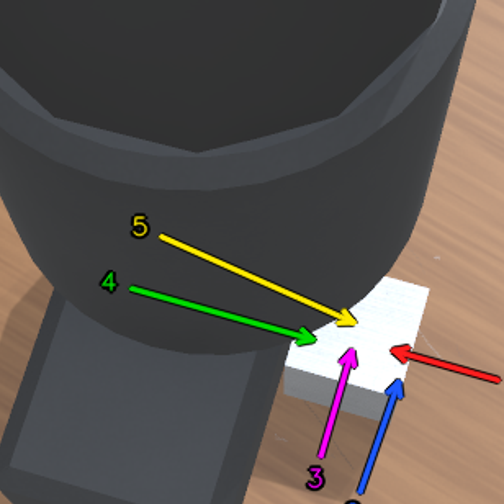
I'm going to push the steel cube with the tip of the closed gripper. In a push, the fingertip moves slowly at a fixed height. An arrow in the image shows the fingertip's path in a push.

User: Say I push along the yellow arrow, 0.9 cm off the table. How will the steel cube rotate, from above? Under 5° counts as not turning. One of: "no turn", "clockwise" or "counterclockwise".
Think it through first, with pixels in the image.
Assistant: The push goes from (161, 236) to (353, 322).
In the image, it goes mostly right.
The center of mass is at (354, 342). Projected to the push's height, it's at (353, 347).
The push's line passes above the center of mass.
Pushing right, above the center of mass, turns it clockwise.
Answer: clockwise
